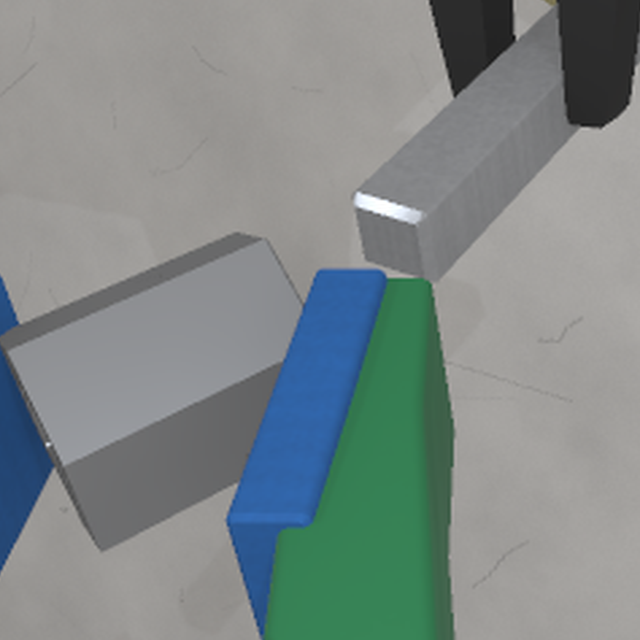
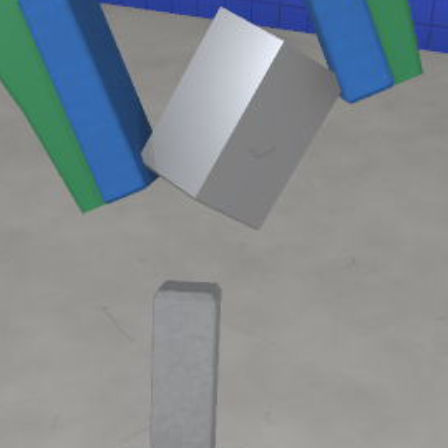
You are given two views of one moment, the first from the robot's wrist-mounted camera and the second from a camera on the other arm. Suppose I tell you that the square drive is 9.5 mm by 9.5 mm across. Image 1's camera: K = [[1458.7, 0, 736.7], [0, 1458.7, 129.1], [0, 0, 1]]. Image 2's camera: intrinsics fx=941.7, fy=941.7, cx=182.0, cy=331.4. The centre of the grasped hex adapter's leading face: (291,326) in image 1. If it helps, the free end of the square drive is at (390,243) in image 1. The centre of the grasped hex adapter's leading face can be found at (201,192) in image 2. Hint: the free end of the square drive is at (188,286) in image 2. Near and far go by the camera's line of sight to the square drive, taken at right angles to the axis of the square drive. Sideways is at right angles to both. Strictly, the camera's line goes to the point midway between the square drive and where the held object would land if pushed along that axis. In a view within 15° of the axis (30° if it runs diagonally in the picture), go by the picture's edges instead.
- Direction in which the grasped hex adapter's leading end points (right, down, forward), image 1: [0.79, -0.38, 0.49]
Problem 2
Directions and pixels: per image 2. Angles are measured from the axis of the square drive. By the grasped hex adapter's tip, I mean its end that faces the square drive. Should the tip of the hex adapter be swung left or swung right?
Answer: It should be swung right.
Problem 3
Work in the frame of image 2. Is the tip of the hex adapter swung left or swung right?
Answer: It's swung left.
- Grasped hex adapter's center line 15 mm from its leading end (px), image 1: (139,397)
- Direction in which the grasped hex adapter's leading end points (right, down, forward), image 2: [-0.49, 0.83, 0.26]
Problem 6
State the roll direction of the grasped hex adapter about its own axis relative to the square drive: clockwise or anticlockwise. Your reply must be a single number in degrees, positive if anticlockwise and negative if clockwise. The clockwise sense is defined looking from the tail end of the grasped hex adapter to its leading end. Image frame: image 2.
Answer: 0.0
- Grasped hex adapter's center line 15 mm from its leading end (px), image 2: (253,100)
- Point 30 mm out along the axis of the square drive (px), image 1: (192,441)
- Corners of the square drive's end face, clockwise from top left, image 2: (165,279), (216,282), (212,293), (158,291)
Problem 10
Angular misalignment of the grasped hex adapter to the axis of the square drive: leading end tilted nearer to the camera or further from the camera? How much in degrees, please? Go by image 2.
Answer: 1.7° further
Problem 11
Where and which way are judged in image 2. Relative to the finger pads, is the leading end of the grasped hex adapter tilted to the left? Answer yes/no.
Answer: Yes
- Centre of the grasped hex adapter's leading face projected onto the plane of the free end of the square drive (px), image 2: (198,287)
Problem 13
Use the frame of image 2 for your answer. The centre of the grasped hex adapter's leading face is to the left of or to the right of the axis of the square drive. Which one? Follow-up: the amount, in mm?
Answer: 1.5 mm right
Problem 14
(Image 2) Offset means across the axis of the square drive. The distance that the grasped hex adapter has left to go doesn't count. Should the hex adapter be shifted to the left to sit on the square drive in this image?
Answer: Yes
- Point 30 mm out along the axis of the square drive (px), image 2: (194,80)
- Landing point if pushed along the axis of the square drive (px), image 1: (378,240)
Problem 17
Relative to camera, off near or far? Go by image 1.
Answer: Far
